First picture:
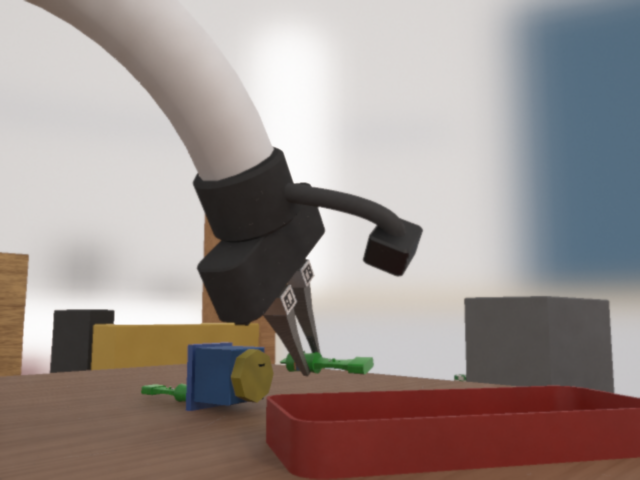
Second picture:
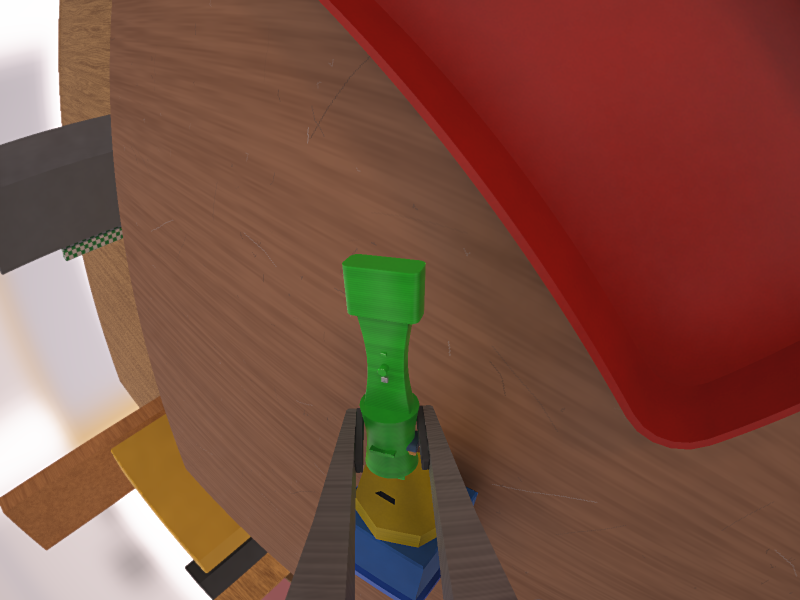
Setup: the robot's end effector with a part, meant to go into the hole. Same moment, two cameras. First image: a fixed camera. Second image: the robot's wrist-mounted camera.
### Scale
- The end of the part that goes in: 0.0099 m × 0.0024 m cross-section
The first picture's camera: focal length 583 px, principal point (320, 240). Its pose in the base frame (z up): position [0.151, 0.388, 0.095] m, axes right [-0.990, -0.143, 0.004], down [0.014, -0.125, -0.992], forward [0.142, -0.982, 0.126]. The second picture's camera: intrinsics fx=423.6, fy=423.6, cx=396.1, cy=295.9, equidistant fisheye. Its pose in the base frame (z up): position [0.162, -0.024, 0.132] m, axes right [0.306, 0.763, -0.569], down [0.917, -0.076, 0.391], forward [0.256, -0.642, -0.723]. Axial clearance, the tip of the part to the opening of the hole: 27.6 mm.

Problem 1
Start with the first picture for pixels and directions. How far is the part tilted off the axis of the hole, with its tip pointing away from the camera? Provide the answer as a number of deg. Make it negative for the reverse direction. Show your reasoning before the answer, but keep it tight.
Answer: Tip at (282, 361)
50 mm back along its center line: (333, 363)
If it were straight, that would be at (330, 363)
The difference has a component of 2.9 px further from the camera
At about 0.64 px/mm, that's 2.9 / 0.64 = 4.5 mm
Its rear end leans asin(4.5 / 50) = 5° that way, so its tip points nearer to the camera
So: -5

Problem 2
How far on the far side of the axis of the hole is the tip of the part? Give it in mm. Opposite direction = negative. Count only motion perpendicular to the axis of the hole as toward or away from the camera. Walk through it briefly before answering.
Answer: The first picture: tip at (282, 361), hole at (261, 365)
The second picture: tip at (392, 474), hole at (386, 497)
Let g be the gap along the axis, d the offset away from the first picture's camera, and s the offset downward in the first picture
s ≈ -4.8 mm
In the first picture it looks 17.6 mm out along the axis: 0.78 g + 0.63 d = 17.6
In the second picture it looks 1.8 mm across the axis (right is positive): -0.78 d + 0.63 s = 1.8
Solving: g = 27.6 mm, d = -6.2 mm
So: -6.2

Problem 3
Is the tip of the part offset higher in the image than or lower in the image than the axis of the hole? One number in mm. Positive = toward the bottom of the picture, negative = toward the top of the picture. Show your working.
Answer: Tip at (282, 361), hole at (261, 365)
Gap along the axis ≈ 27.6 mm
Pushed straight in, it lands at (257, 359)
Its miss has a component of 5.4 px toward the top of the picture
Scale that way ≈ 1.13 px/mm
Offset = 5.4 / 1.13 = 4.8 mm
So: -4.8

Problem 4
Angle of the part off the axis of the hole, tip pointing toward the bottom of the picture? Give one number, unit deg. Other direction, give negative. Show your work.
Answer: Tip at (282, 361)
50 mm back along its center line: (333, 363)
If it were straight, that would be at (330, 363)
The difference has a component of 0.3 px toward the top of the picture
At about 1.23 px/mm, that's 0.3 / 1.23 = 0.2 mm
Its rear end leans asin(0.2 / 50) = 0° that way
So: 0

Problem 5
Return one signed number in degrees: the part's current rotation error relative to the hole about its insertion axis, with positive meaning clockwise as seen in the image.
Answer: -16

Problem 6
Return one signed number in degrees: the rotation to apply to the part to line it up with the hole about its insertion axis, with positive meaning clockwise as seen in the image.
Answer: 16
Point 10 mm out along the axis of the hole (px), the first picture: (270, 365)
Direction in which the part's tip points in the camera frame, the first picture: [-0.88, 0.05, 0.47]
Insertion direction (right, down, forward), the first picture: [-0.83, 0.07, 0.55]
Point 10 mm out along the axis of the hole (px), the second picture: (387, 484)
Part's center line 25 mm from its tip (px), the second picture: (390, 427)
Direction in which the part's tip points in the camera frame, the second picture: [0.02, 0.89, 0.46]
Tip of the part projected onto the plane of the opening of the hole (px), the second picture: (389, 512)

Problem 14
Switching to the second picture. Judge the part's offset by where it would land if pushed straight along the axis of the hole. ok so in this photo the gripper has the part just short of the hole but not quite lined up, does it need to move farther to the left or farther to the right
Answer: farther to the left

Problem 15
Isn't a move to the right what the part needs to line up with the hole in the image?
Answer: No
